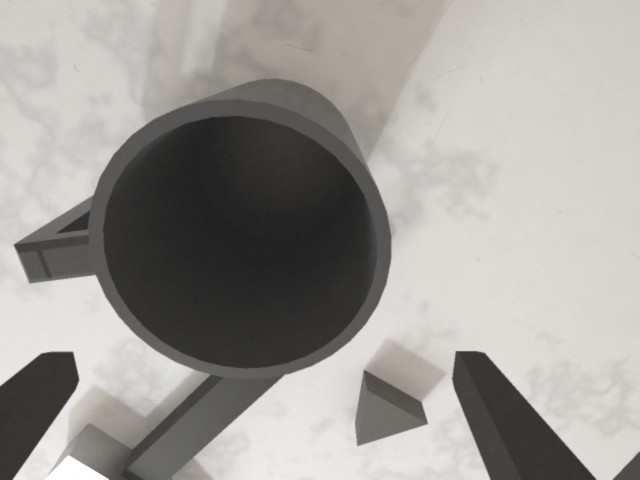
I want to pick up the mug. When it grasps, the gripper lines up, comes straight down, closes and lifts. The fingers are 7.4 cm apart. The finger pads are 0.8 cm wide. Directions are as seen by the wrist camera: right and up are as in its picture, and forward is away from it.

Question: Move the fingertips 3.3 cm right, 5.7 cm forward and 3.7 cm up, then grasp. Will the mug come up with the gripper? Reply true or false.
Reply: true

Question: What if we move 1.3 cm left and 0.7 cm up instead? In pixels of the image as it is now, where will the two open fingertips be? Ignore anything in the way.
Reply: [12, 329] and [390, 329]
